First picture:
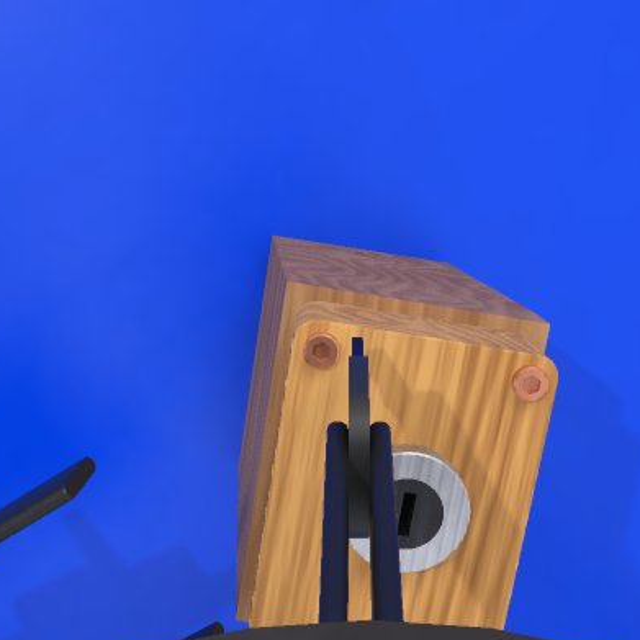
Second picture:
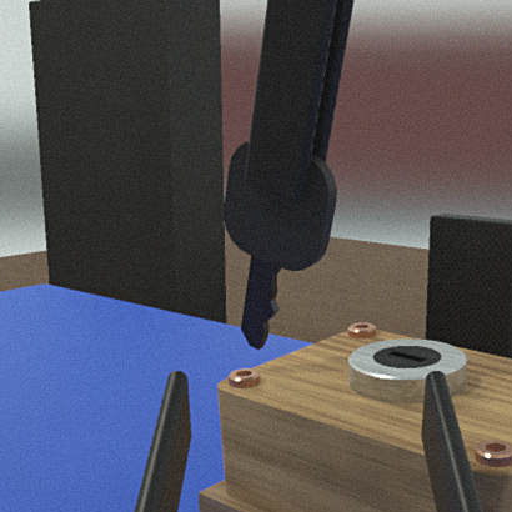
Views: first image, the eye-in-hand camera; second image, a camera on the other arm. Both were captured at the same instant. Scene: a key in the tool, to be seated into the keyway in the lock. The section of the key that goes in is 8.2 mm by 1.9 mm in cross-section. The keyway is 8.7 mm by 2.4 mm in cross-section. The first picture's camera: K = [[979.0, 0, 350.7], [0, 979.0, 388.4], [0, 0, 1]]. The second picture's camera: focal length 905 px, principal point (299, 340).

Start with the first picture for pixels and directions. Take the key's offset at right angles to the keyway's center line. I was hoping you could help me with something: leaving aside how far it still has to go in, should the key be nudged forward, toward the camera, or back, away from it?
back
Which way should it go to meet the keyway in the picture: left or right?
Right
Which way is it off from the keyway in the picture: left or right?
Left
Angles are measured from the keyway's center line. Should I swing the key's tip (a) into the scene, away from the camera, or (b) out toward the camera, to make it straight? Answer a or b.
a
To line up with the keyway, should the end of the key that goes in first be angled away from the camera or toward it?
away
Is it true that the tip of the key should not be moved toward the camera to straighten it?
Yes
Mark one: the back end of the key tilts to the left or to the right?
left
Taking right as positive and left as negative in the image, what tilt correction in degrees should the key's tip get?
-5.5°
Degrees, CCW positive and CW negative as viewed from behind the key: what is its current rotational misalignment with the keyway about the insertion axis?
9.7°
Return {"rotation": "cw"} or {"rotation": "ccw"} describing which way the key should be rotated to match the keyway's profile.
{"rotation": "cw"}
